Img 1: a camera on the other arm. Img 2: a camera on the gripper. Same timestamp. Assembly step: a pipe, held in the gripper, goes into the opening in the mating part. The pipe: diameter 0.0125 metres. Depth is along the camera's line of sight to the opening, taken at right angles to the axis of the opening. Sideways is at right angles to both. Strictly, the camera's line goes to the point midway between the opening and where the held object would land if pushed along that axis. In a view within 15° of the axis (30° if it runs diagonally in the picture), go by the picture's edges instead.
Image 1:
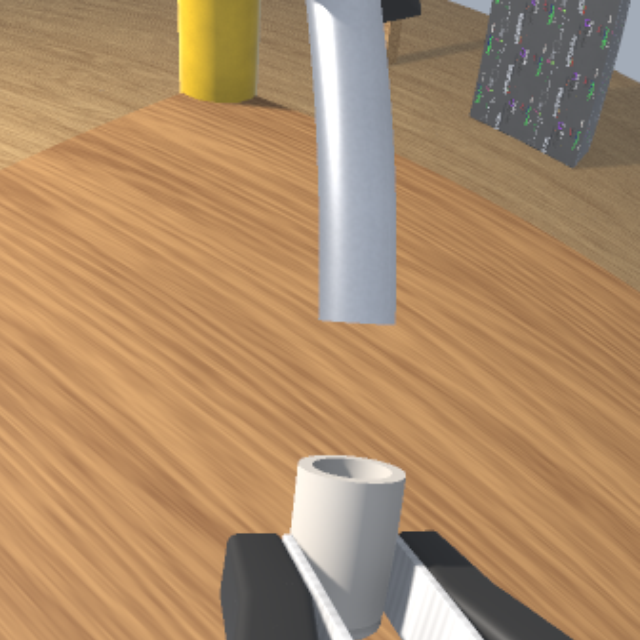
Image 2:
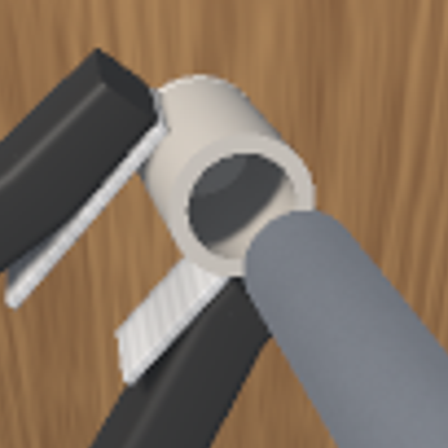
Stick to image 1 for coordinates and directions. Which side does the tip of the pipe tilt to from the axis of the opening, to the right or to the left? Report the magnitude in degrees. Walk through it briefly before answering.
Tip at [356, 322]
50 mm back along its center line: [345, 19]
If it were straight, that would be at [351, 20]
The difference has a component of 6.1 px to the left
At about 6.04 px/mm, that's 6.1 / 6.04 = 1.0 mm
Its rear end leans asin(1.0 / 50) = 1° that way, so its tip points to the right
Answer: Right, 1°
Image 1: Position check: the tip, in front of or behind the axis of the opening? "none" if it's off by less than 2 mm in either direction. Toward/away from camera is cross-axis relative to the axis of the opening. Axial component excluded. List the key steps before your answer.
Image 1: tip at [356, 322], opening at [352, 468]
Image 2: tip at [300, 266], opening at [242, 206]
Let g be the gap along the axis, d the offset away from image 1's camera, and s the offset to the right in image 1
s ≈ -1.2 mm
In image 1 it looks 22.8 mm out along the axis: 0.97 g + 0.23 d = 22.8
In image 2 it looks 1.5 mm across the axis (right is positive): 0.99 d - 0.12 s = 1.5
Solving: g = 23.2 mm, d = 1.4 mm
Answer: none
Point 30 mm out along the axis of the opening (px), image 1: [366, 278]
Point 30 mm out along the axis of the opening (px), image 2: [310, 307]
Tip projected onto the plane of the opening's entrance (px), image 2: [248, 193]
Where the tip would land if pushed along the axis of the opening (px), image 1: [345, 465]
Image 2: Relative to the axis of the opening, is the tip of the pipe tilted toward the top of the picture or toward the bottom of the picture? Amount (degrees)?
Down, 1°
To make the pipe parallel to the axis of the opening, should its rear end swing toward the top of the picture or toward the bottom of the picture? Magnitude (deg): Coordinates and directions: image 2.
Down, 1°
